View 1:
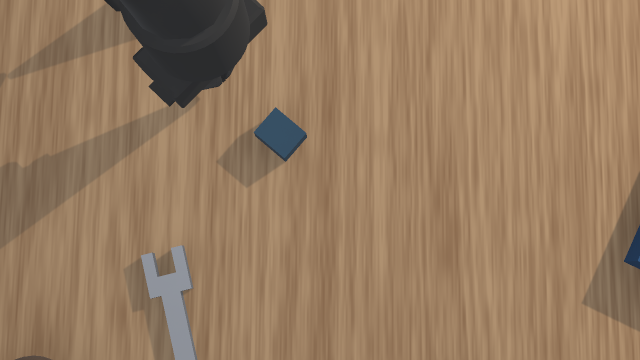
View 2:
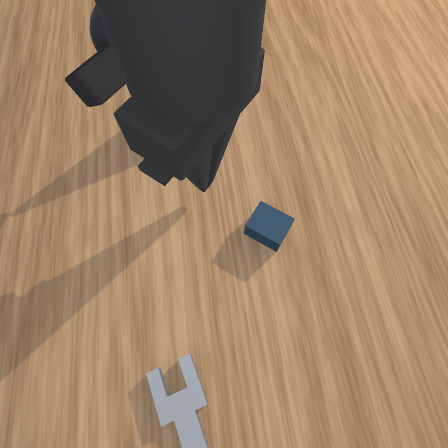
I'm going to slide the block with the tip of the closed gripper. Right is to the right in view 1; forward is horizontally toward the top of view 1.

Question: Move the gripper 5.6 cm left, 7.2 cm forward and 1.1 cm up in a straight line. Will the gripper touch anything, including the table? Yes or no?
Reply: No
